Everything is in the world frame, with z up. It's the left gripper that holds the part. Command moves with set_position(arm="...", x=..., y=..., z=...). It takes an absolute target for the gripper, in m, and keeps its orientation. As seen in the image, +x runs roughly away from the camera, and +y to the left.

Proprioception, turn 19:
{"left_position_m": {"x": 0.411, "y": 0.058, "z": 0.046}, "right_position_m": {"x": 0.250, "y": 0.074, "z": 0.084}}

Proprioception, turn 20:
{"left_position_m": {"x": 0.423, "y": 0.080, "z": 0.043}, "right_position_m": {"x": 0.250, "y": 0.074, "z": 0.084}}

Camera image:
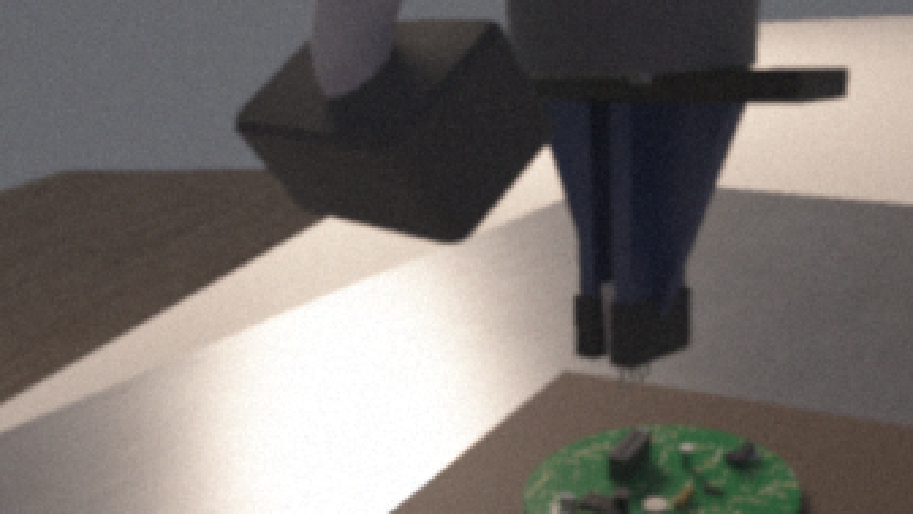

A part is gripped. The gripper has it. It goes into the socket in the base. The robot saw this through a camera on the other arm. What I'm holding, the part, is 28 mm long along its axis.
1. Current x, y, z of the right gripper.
{"x": 0.250, "y": 0.074, "z": 0.084}

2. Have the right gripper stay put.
set_position(arm="right", x=0.250, y=0.074, z=0.084)
